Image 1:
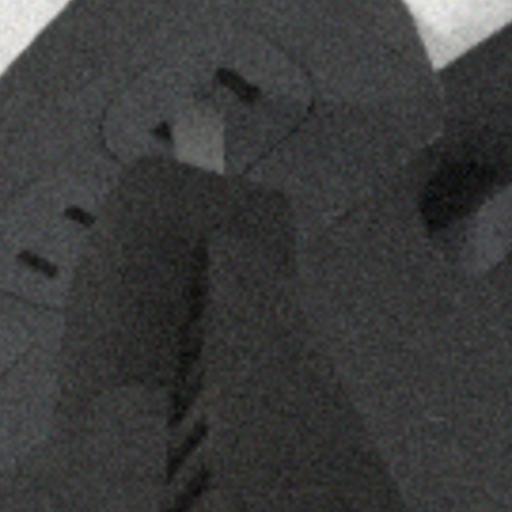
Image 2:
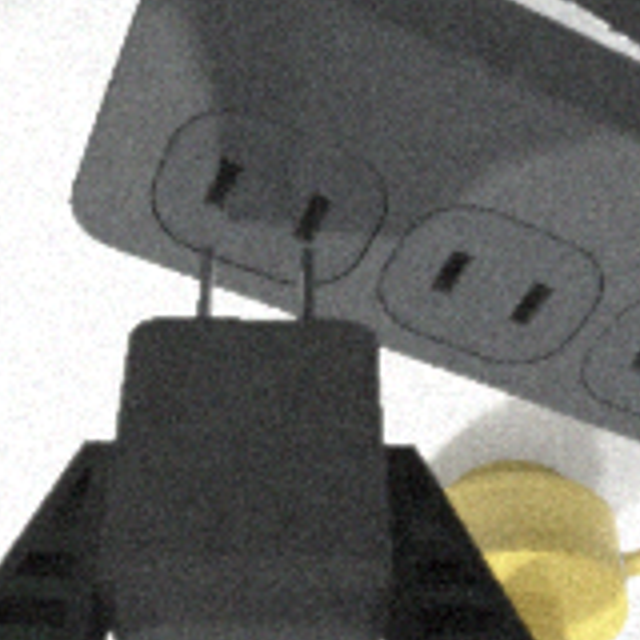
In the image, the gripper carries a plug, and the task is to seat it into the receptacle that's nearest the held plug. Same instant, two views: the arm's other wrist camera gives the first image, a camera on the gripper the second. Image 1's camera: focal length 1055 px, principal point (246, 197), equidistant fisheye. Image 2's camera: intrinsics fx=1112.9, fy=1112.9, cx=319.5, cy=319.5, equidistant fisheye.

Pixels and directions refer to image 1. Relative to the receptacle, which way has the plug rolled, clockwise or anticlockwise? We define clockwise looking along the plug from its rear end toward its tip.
anticlockwise

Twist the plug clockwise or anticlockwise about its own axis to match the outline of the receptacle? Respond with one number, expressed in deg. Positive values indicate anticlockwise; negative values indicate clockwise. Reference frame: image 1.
-21

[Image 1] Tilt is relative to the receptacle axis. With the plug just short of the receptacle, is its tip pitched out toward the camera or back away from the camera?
Out toward the camera

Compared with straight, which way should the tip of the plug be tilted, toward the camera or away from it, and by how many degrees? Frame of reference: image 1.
Away from the camera, 2°

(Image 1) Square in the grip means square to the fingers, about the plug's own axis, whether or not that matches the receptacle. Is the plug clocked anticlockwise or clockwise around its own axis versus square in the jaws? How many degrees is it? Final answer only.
0 degrees

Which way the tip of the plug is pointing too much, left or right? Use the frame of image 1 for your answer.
It points too much to the right.

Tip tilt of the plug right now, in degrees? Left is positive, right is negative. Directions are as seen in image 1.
-5°

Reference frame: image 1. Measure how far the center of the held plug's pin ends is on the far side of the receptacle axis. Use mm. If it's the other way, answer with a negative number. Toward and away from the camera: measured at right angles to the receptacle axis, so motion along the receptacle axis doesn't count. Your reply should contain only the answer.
-2.4
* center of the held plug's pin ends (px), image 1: (182, 137)
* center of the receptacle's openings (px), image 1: (206, 114)
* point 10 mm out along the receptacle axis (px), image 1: (212, 160)
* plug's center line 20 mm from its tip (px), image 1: (176, 247)
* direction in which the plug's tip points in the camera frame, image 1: [-0.01, -0.72, 0.70]
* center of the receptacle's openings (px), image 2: (267, 202)
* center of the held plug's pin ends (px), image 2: (257, 263)
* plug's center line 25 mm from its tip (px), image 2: (251, 412)
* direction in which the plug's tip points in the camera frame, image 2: [-0.01, -0.72, 0.70]
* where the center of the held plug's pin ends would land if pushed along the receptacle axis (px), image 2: (263, 228)
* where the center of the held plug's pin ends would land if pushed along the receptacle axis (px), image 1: (178, 103)
